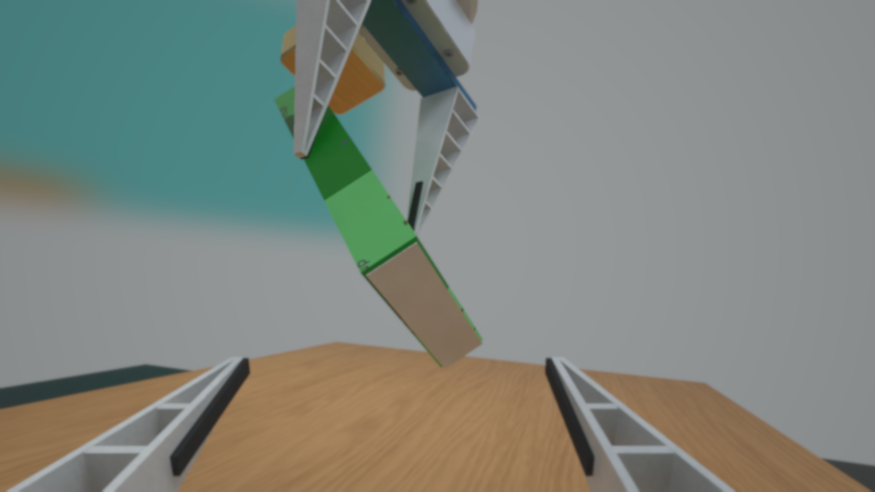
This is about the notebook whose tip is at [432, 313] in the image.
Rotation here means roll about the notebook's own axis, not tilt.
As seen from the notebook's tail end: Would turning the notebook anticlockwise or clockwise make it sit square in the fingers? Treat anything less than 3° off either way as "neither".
clockwise

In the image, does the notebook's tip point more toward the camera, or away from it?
toward

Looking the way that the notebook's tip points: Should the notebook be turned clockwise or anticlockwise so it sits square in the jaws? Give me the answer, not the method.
clockwise

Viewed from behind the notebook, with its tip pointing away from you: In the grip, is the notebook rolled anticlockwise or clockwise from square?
anticlockwise

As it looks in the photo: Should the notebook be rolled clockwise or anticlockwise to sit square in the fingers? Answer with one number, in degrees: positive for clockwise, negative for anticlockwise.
-12
